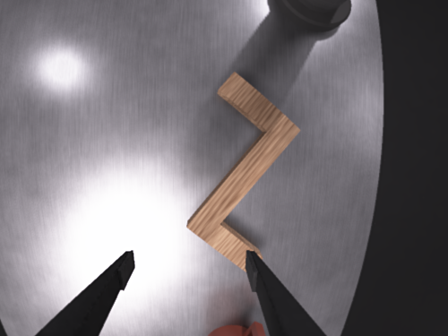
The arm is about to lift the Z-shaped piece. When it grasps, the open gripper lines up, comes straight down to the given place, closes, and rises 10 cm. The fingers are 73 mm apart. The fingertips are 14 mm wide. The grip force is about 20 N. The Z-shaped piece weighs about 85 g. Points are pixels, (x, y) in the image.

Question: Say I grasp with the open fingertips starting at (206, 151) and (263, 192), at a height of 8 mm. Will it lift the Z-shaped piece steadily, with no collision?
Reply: Yes
